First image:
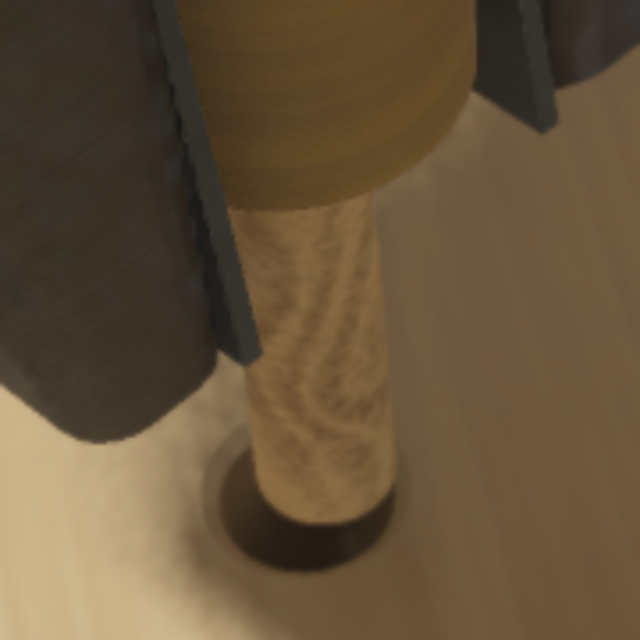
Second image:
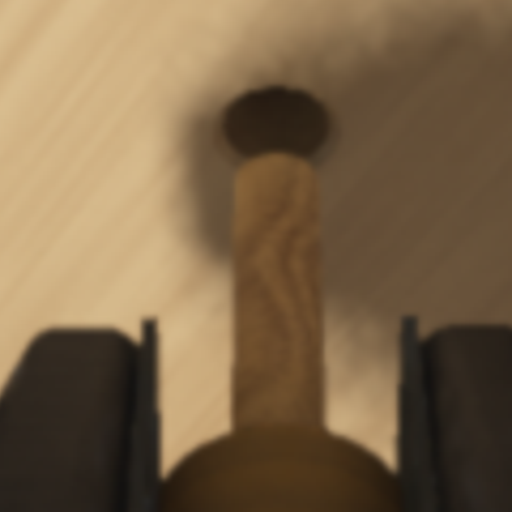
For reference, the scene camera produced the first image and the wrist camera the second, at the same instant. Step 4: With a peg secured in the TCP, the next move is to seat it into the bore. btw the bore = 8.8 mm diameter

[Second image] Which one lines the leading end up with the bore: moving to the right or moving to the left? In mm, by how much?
right, 0.1 mm
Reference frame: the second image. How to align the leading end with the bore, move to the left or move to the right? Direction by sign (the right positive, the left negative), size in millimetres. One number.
+0.1
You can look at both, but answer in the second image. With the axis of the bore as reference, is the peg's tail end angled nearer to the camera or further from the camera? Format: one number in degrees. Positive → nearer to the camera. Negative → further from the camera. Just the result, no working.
0.0
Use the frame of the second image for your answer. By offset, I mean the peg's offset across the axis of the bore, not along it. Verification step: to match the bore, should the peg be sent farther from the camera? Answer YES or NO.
NO
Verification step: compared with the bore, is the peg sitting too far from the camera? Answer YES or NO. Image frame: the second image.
YES
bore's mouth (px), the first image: (305, 489)
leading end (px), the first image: (326, 465)
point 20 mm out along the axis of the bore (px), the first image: (276, 241)
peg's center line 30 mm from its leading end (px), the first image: (282, 65)
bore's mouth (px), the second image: (276, 133)
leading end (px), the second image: (276, 185)
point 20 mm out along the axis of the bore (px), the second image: (278, 322)
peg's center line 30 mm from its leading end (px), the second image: (279, 500)
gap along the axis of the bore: 4.0 mm
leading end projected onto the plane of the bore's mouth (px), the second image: (276, 150)
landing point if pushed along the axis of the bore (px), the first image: (331, 512)
